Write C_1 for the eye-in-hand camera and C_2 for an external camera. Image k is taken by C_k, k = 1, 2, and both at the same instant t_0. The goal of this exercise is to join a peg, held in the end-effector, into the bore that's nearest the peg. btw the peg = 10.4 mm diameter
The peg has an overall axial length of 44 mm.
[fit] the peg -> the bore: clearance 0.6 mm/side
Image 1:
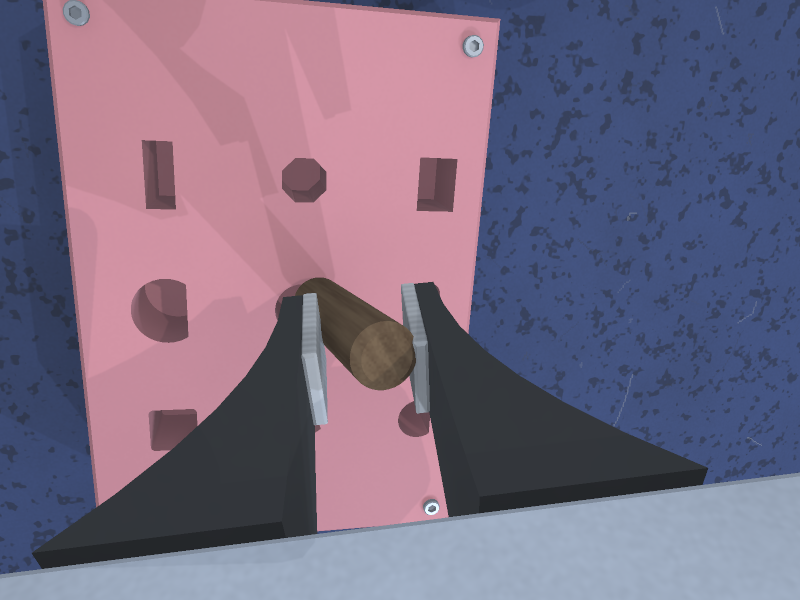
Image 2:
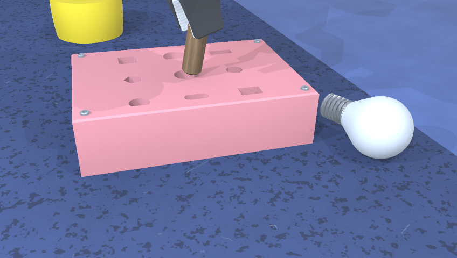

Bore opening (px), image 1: (302, 310)
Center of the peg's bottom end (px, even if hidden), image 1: (317, 301)
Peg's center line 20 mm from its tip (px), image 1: (342, 321)
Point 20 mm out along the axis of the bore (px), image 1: (308, 346)
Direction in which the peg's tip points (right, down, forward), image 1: [-0.35, -0.18, 0.92]
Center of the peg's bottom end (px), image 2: (191, 71)
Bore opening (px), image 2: (184, 74)
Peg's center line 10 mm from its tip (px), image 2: (194, 54)
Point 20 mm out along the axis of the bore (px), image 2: (183, 38)
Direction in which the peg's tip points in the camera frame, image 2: [-0.19, 0.79, 0.58]
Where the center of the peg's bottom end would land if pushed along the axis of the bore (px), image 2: (191, 76)
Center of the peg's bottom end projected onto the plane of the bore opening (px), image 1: (316, 297)
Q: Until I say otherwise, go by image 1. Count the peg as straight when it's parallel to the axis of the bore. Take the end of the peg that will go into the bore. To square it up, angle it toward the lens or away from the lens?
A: Toward the lens
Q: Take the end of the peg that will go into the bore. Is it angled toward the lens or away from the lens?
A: Away from the lens
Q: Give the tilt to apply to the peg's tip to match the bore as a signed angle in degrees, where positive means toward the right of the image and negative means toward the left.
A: +10°
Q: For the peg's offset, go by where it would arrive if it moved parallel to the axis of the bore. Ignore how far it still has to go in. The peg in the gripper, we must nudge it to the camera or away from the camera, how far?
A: Away from the camera, 2.3 mm.
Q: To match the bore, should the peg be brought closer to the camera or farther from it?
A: Farther
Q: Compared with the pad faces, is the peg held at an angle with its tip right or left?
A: Left
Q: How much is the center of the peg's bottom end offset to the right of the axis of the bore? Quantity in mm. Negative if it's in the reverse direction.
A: 3.3
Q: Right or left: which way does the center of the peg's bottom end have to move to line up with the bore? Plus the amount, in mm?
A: Left, 3.3 mm
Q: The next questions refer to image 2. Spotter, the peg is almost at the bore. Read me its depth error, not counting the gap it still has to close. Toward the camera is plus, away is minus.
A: +2.2 mm
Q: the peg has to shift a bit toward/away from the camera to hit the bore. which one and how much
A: away, 2.2 mm
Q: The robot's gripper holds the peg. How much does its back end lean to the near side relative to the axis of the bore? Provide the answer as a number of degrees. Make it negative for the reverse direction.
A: 7
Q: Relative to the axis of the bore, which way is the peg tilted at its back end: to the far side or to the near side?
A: Near side
